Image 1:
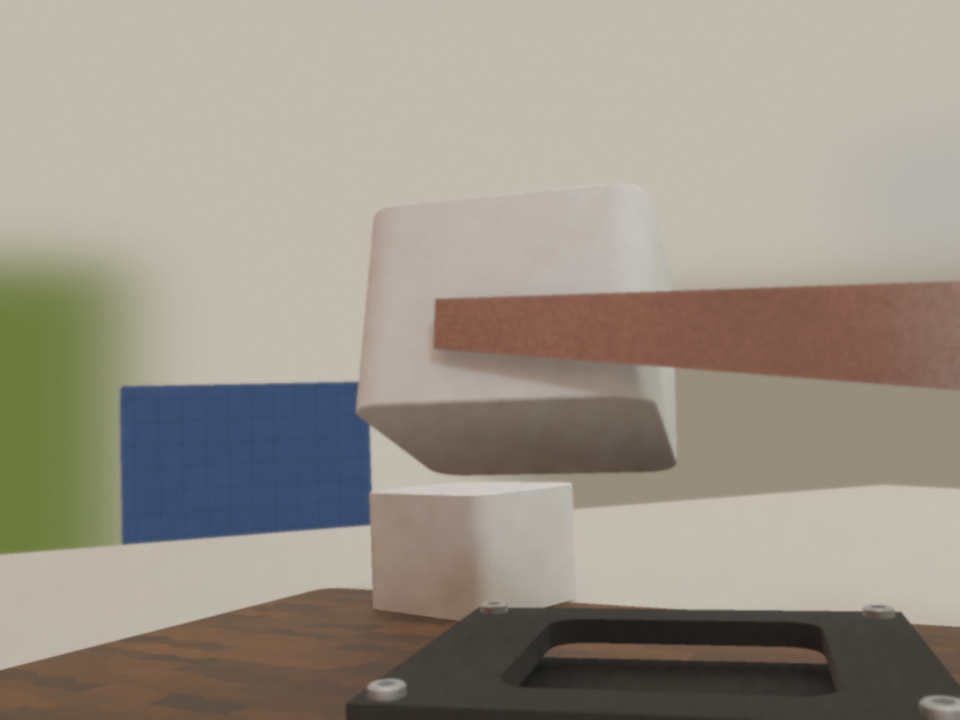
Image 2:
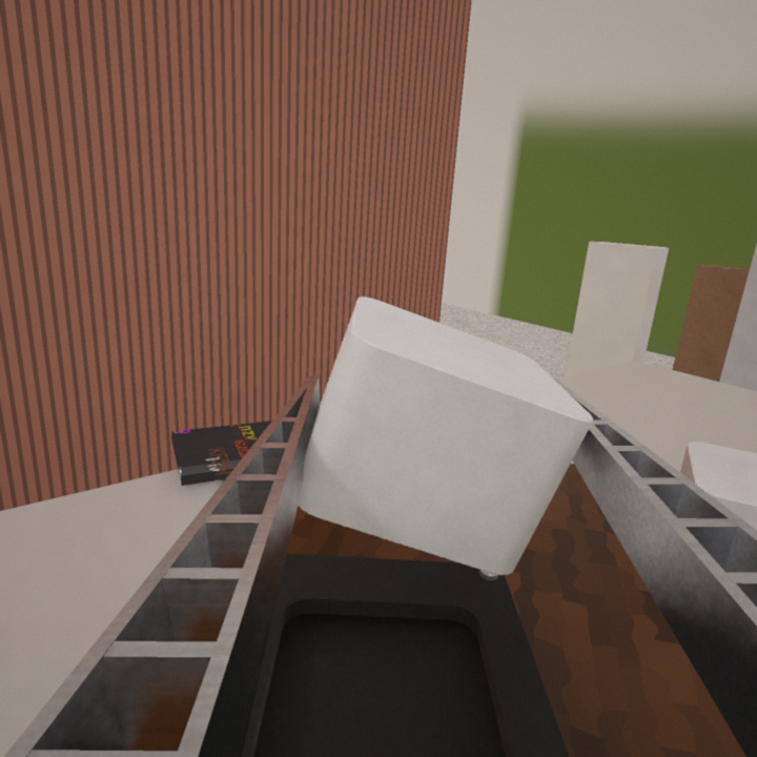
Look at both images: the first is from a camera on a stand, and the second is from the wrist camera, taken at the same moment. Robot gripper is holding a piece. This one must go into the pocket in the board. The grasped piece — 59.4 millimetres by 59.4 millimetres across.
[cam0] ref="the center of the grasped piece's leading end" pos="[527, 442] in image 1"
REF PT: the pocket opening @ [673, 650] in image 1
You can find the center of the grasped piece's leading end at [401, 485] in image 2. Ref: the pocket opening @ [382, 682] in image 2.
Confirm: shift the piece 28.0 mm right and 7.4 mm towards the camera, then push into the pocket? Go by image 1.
Not yet. Swing the piece's tail end 3° left and 16° towards the camera, pivoting on its leading end. Then make that move, and guide it straight in.
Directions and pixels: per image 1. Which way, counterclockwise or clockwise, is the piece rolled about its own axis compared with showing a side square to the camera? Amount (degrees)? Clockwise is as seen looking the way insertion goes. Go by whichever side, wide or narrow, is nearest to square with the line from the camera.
Clockwise, 13°
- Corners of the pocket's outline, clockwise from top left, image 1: [553, 618], [820, 622], [848, 698], [490, 686]
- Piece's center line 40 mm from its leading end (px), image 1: [531, 272]
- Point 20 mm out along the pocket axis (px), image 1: [668, 549]
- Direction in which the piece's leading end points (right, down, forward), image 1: [-0.04, 0.94, -0.34]
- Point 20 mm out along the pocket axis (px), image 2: [387, 620]
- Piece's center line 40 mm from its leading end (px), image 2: [454, 360]
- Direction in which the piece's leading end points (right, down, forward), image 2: [-0.35, 0.89, 0.28]
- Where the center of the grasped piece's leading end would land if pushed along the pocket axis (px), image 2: [391, 605]
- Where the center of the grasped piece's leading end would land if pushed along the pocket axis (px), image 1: [535, 644]
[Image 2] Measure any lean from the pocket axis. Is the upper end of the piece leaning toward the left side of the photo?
No
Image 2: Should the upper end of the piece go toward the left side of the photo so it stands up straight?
Yes
